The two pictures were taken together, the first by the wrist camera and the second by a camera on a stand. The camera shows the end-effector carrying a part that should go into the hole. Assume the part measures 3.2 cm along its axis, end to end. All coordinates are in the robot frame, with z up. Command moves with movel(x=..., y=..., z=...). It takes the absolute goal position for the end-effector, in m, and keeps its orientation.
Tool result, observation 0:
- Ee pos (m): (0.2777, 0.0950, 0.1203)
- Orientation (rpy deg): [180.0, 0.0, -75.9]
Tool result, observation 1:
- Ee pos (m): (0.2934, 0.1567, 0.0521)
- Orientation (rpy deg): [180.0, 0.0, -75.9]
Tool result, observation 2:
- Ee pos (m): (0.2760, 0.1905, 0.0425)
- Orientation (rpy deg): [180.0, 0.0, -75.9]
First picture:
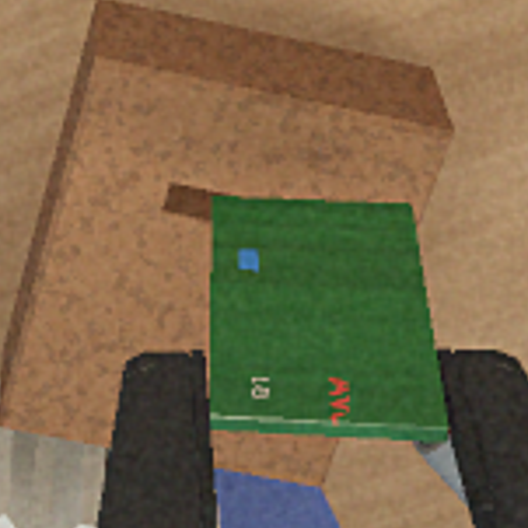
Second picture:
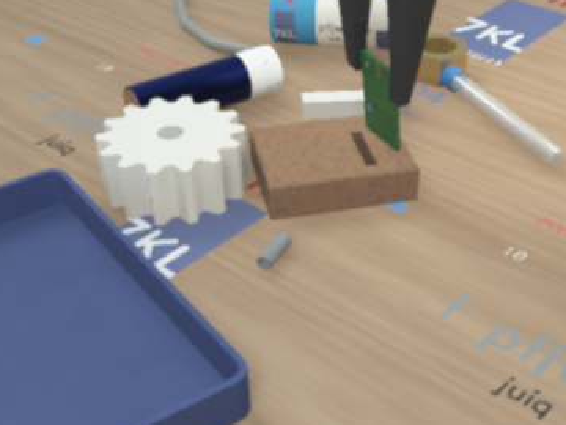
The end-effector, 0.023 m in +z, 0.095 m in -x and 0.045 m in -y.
movel(x=0.1810, y=0.1455, z=0.0655)

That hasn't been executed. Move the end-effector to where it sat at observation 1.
movel(x=0.2934, y=0.1567, z=0.0521)

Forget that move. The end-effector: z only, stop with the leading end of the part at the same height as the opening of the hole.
movel(x=0.2760, y=0.1905, z=0.0375)
